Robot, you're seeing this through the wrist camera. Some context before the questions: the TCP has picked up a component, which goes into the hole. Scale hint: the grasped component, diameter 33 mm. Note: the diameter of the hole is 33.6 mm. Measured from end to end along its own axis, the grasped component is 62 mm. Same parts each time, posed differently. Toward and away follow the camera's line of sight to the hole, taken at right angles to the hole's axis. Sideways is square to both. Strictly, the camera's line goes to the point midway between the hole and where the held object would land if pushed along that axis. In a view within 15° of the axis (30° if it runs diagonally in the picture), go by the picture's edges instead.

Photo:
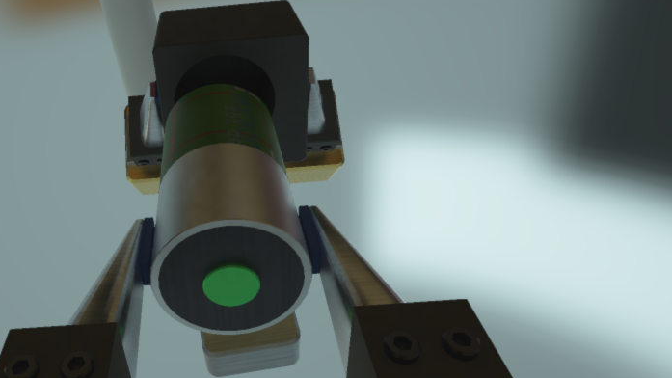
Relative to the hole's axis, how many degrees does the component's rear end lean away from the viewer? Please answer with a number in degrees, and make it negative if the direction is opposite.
0
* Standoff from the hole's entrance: 17 mm

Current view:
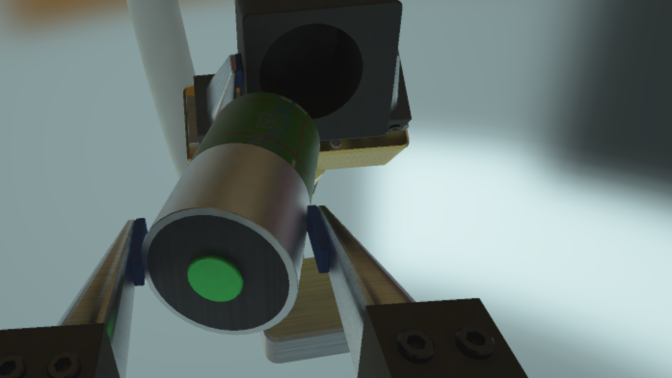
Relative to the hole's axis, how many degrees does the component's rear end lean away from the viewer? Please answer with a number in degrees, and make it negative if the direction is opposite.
-9
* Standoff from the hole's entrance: 20 mm

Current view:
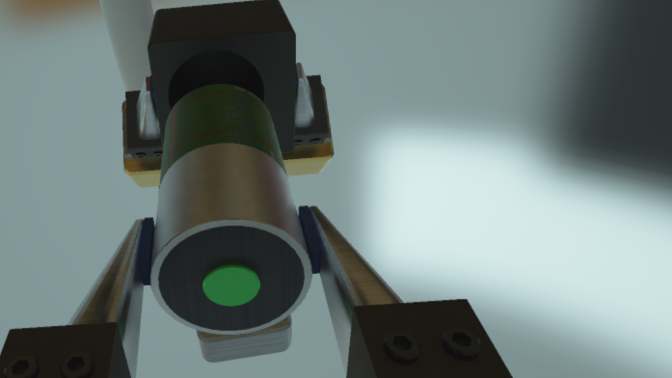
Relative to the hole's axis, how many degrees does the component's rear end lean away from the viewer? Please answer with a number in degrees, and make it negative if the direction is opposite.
0
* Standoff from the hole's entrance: 26 mm

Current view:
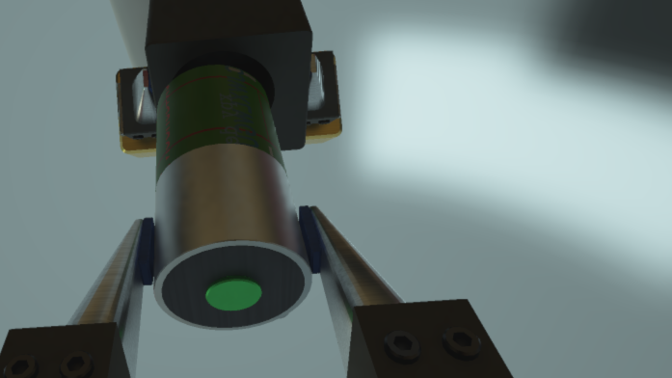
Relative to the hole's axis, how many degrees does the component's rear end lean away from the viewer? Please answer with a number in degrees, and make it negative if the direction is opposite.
-1
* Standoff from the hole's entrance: 11 mm

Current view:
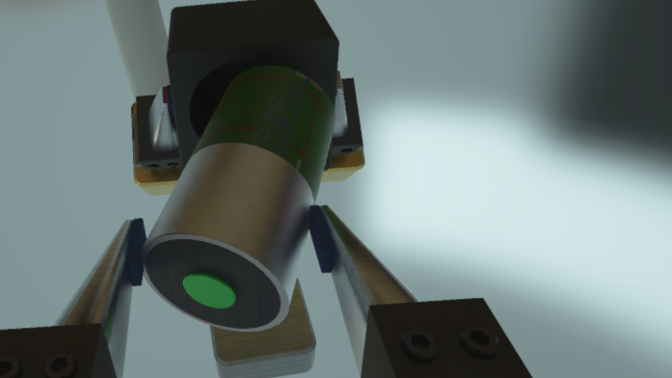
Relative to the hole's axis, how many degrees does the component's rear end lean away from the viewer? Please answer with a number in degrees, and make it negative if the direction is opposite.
3
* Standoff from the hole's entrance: 6 mm
